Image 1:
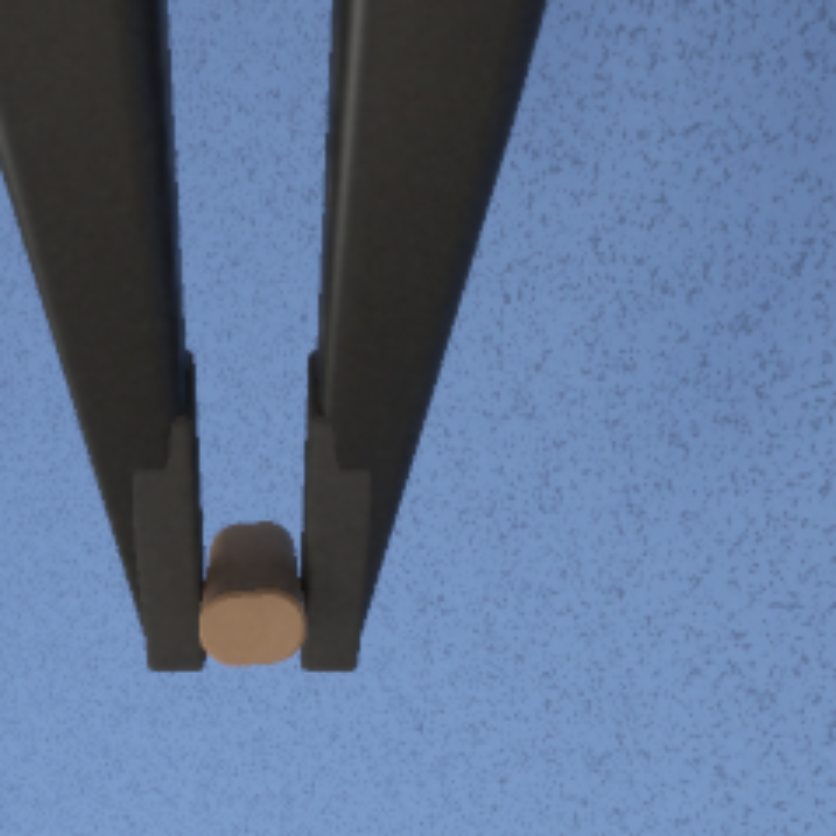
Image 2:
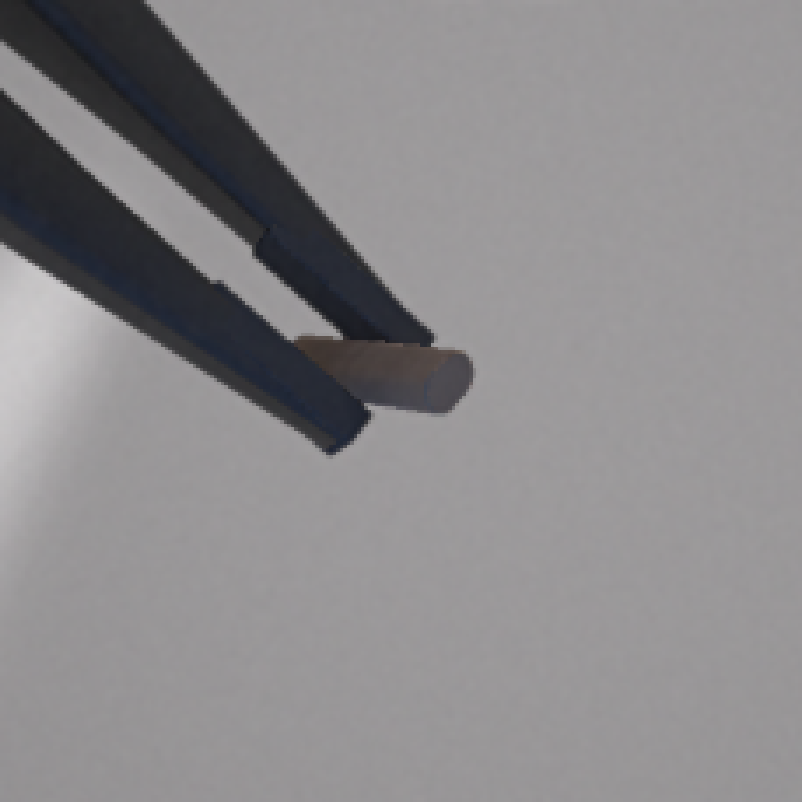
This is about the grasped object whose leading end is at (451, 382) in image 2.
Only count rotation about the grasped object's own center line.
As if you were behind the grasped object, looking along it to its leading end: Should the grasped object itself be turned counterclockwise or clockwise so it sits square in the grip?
clockwise
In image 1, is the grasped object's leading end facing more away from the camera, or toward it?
away
